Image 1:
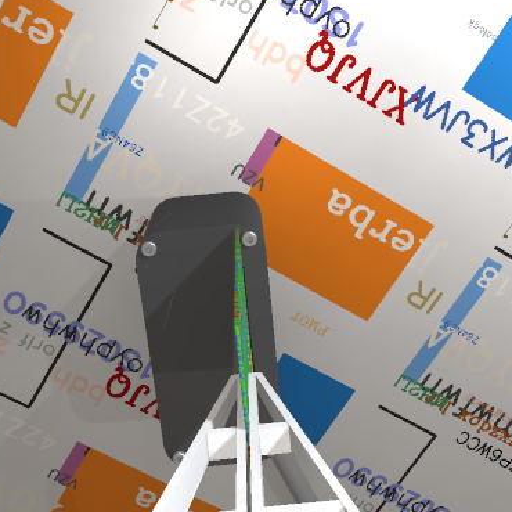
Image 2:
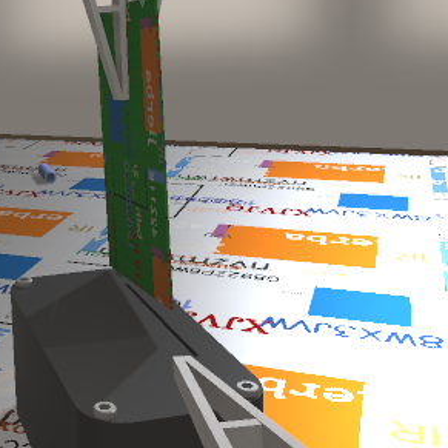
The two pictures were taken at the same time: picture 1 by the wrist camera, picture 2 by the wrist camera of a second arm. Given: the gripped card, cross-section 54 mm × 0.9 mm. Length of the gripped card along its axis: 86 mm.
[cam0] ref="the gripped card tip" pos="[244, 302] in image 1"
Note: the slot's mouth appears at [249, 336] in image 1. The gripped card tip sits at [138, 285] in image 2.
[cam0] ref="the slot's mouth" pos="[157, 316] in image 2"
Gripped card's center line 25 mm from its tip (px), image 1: [245, 331]
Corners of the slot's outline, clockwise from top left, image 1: [240, 270], [244, 269], [257, 399], [254, 399]
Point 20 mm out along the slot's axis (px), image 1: [251, 366]
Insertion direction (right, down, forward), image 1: [-0.02, -0.26, 0.97]
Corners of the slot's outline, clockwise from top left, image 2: [125, 285], [129, 285], [197, 354], [192, 354]
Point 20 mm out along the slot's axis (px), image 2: [156, 249]
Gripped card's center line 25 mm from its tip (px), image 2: [133, 205]
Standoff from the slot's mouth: 4 mm
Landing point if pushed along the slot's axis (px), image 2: [138, 297]
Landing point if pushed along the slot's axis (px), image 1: [244, 298]
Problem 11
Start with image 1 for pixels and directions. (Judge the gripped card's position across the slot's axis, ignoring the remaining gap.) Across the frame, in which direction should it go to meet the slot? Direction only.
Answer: right
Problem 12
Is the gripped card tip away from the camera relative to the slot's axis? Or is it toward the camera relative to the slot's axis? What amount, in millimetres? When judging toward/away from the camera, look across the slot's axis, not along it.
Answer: 15 mm toward
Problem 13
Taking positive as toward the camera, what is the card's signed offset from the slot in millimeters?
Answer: +15 mm
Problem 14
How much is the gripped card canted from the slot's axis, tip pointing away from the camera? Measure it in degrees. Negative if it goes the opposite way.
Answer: 5.5
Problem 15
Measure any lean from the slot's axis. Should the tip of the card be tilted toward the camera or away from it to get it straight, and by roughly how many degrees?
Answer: Toward the camera, 5.5°
